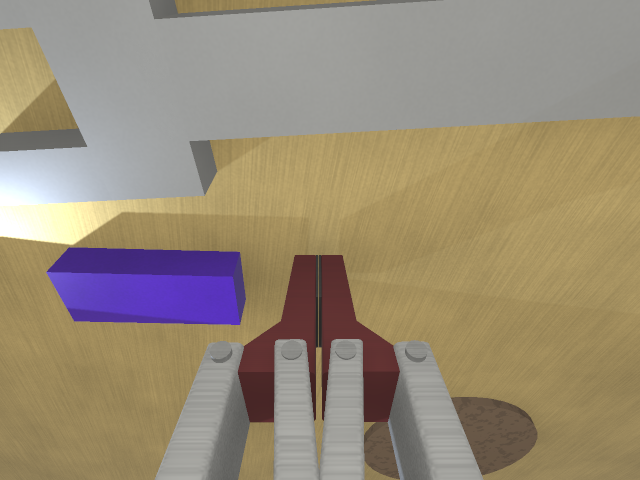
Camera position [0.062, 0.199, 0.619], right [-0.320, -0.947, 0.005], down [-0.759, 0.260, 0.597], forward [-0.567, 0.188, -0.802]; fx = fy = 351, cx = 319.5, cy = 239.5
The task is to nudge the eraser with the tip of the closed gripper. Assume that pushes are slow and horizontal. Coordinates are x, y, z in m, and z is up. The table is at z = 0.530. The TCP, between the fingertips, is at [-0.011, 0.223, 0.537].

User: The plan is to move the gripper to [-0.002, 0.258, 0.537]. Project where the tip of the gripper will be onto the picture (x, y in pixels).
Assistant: [206, 286]

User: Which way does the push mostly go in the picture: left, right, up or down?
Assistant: left

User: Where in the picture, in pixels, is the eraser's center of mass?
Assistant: [156, 286]

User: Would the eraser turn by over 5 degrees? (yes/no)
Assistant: no

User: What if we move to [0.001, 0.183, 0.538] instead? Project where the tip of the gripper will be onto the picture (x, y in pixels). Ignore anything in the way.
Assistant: [444, 216]

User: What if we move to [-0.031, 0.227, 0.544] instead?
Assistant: [328, 338]
